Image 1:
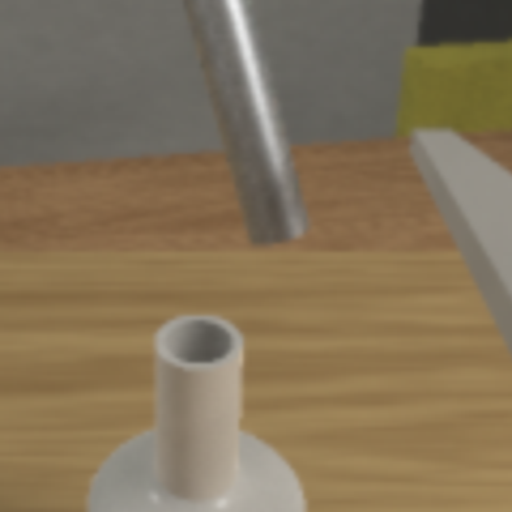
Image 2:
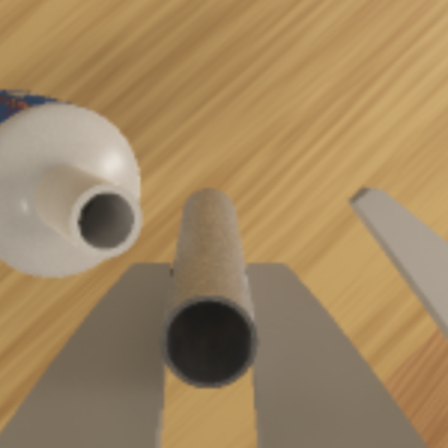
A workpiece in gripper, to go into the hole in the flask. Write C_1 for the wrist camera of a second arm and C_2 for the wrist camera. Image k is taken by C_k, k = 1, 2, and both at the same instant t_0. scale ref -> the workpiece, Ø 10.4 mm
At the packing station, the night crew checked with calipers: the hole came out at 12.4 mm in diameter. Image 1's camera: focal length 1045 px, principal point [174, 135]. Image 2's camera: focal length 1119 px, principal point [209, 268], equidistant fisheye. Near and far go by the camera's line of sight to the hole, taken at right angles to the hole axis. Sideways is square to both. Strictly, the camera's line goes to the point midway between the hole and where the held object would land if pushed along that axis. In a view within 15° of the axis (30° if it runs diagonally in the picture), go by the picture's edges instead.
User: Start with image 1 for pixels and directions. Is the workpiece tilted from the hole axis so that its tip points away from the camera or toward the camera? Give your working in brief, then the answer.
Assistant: If it were straight, the workpiece would be seen about 58° from end-on
It's seen about 74° from end-on
Its rear end leans 74 - 58 = 16° away from the camera, so its tip points toward the camera
=> Toward
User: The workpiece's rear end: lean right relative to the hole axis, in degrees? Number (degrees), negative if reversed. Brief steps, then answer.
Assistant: Tip at [279, 233]
30 mm back along its center line: [232, 60]
If it were straight, that would be at [289, 67]
The difference has a component of 55.8 px left
At about 6.37 px/mm, that's 55.8 / 6.37 = 8.8 mm
Its rear end leans asin(8.8 / 30) = 17° that way, so its tip points right
=> -17
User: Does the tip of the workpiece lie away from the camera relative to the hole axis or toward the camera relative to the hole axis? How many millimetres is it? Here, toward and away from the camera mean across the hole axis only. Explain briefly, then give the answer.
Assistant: Image 1: tip at [279, 233], hole at [198, 341]
Image 2: tip at [209, 215], hole at [106, 221]
Let g be the gap along the axis, d the offset away from image 1's camera, and s the offset to the right in image 1
s ≈ 13.3 mm
In image 1 it looks 17.9 mm out along the axis: 0.79 g + 0.62 d - 0.03 s = 17.9
In image 2 it looks 16.4 mm out along the axis: 0.35 g - 0.86 d + 0.36 s = 16.4
Solving: g = 25.6 mm, d = -3.1 mm
=> Toward, 3.1 mm
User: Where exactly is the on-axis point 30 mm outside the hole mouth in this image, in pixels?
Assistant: [201, 197]
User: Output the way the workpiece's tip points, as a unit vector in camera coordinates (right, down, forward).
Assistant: [0.27, 0.95, 0.16]
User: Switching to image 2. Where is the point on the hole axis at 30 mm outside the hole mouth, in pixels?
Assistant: [155, 250]
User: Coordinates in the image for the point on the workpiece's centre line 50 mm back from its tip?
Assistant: [209, 261]
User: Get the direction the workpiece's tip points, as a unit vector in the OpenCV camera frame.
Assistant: [0.00, -0.19, 0.98]
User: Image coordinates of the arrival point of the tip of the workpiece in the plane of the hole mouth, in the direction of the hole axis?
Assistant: [162, 194]
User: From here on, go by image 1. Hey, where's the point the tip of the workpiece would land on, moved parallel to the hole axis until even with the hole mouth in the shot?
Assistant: [272, 355]
